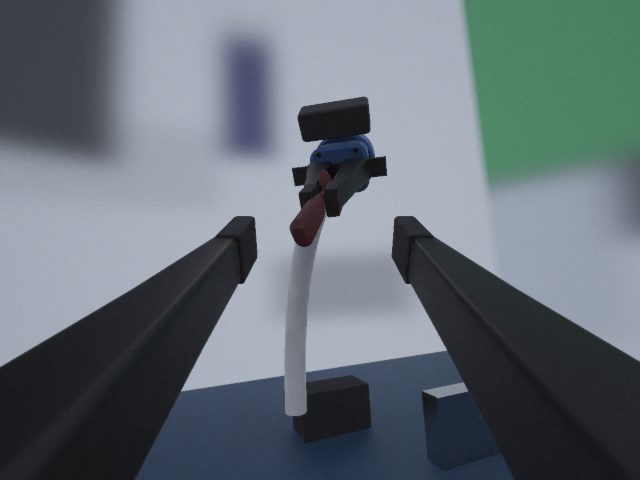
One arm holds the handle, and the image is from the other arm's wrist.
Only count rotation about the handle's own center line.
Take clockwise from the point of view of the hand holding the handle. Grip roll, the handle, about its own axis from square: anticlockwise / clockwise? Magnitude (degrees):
clockwise, 13°
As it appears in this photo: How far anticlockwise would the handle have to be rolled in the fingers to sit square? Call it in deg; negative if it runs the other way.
-13
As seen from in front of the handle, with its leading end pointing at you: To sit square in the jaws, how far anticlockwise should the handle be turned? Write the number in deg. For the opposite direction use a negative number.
-13
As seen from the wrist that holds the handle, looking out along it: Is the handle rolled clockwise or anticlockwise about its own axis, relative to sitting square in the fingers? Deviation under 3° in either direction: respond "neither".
clockwise
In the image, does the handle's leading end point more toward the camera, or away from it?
toward
